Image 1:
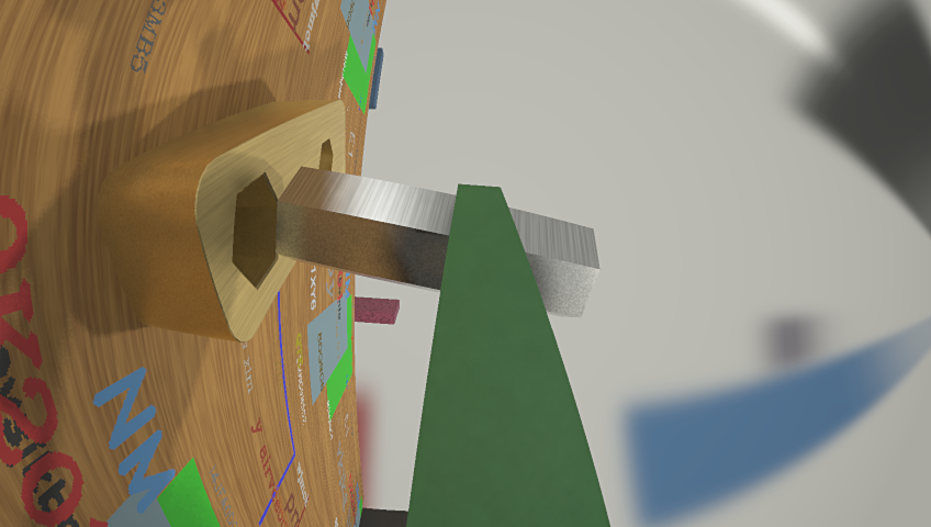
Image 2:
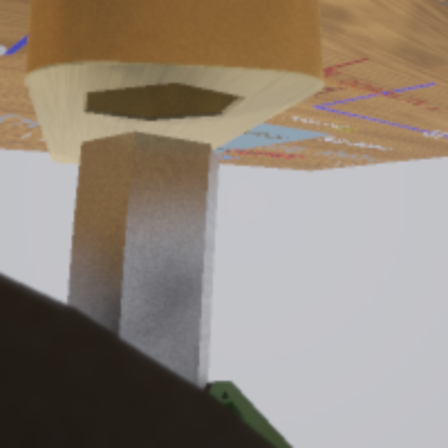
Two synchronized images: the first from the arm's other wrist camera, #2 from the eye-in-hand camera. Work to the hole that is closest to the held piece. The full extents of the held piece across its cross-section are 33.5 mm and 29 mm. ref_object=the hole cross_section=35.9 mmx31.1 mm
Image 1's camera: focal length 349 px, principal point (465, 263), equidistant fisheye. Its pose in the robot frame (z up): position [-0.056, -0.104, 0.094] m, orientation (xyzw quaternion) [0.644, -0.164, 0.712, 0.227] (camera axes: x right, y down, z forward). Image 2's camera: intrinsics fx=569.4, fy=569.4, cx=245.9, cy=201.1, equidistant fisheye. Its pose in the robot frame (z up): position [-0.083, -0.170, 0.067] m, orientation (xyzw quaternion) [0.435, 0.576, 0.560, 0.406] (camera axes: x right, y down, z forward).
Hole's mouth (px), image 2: (160, 104)

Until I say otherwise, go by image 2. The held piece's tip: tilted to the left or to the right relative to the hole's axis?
Right
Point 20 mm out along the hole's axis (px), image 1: (317, 233)

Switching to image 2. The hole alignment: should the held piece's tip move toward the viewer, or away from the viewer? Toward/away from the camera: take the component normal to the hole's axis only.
Toward
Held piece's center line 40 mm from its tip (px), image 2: (140, 329)
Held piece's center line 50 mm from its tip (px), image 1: (441, 245)
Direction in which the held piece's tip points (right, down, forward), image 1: [-0.98, -0.21, -0.07]
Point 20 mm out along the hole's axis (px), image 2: (161, 199)
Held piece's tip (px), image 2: (152, 153)

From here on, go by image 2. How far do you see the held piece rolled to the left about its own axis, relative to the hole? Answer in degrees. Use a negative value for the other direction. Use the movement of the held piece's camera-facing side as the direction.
20.7
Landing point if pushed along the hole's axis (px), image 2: (152, 115)
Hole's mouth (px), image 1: (259, 230)
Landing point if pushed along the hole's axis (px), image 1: (274, 214)

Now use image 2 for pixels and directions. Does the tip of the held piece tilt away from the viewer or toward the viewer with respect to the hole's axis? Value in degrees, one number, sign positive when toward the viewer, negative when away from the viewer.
-7.3

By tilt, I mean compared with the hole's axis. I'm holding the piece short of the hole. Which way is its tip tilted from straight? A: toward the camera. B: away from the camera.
B
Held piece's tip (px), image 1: (297, 215)
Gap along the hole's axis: 8.7 mm

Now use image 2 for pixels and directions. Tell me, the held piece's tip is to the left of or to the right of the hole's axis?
Left

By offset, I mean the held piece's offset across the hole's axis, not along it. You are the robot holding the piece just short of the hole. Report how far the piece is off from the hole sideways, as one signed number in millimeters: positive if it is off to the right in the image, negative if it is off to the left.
-1.7 mm

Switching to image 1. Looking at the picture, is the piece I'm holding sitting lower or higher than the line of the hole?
higher

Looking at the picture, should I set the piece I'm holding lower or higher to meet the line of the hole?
lower
